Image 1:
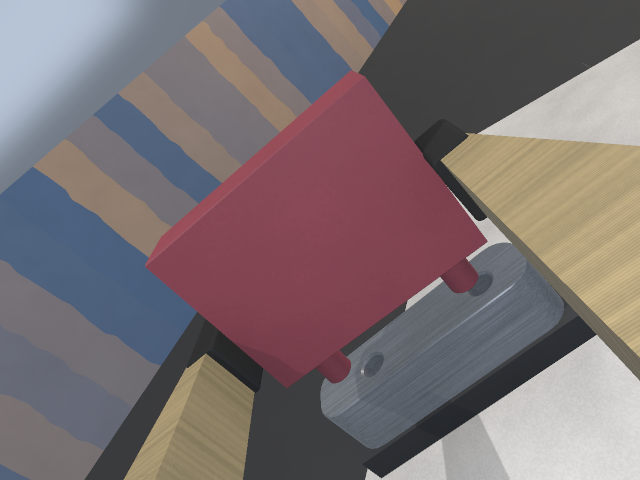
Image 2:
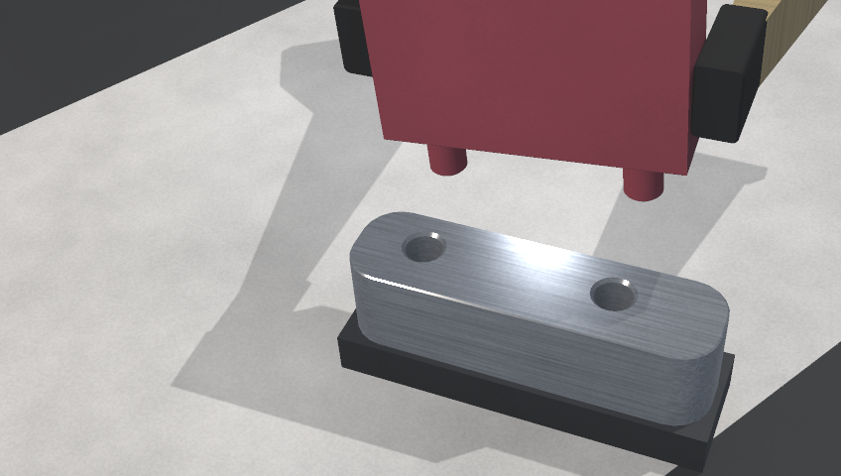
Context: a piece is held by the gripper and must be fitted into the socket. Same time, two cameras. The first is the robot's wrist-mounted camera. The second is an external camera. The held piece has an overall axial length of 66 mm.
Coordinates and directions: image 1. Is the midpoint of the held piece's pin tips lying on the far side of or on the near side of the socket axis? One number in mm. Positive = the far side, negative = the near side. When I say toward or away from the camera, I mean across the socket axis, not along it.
-15
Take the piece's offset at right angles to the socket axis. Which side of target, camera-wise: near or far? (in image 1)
Near.
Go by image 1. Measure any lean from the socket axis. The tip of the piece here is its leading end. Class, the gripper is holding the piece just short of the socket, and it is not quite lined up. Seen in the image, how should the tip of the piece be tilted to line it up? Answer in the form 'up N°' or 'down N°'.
up 4°
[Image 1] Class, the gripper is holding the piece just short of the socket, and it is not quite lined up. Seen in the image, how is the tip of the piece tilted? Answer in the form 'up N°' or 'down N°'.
down 4°
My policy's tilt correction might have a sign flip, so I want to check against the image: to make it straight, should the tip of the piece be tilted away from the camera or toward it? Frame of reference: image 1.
The tip should be tilted toward the camera.
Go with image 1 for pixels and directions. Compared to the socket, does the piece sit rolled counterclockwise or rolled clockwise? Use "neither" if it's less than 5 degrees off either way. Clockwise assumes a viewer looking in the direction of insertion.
neither
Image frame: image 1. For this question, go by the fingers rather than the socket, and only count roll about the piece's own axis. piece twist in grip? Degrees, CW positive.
-3°
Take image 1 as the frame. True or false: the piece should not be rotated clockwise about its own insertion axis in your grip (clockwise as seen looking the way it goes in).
False
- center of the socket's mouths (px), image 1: [423, 325]
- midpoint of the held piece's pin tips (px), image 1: [401, 328]
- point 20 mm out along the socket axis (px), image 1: [385, 290]
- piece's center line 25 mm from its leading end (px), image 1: [349, 274]
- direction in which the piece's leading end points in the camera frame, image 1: [0.64, 0.68, 0.36]
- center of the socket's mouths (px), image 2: [516, 269]
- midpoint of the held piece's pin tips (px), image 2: [543, 178]
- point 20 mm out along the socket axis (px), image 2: [515, 204]
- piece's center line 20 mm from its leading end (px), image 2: [538, 106]
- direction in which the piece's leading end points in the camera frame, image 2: [0.13, 0.76, 0.64]
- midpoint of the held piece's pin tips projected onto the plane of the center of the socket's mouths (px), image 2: [542, 228]
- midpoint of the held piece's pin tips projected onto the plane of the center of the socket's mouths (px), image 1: [432, 357]
